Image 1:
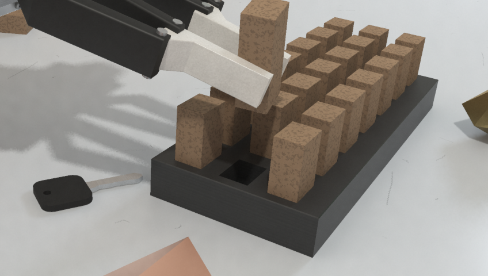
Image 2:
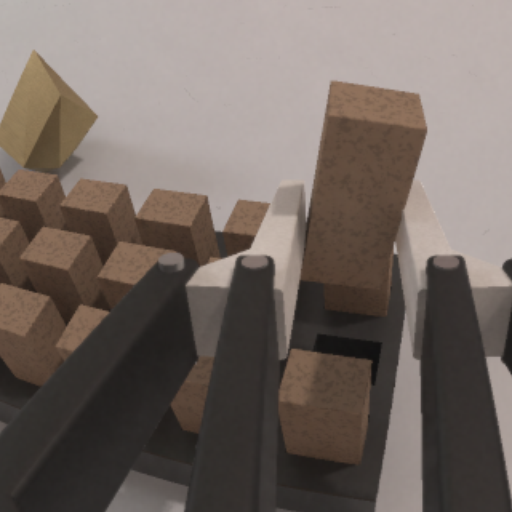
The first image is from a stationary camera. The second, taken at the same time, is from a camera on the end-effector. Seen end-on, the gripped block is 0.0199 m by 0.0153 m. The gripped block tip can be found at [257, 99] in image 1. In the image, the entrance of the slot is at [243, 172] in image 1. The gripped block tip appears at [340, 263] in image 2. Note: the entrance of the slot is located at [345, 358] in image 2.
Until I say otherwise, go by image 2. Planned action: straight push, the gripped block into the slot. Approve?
No. Tilt the gripped block's top 10° to the left, pivoting on its tip. Twist it 10° clockwise, as seen from its top. Move the gripped block 0.9 mm to the right and 3.4 mm nearer to the camera. Then push it straight in.
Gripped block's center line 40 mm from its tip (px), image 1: [264, 22]
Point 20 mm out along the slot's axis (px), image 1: [246, 135]
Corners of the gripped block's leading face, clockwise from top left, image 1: [249, 85], [279, 93], [266, 114], [234, 106]
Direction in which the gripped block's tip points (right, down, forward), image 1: [-0.06, 0.80, 0.59]
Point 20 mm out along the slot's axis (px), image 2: [344, 319]
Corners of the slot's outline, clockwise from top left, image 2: [317, 333], [382, 342], [374, 385], [306, 375]
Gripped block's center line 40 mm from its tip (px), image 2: [370, 132]
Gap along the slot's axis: 39.2 mm
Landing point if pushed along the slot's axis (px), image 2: [341, 349]
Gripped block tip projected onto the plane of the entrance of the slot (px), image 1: [250, 172]
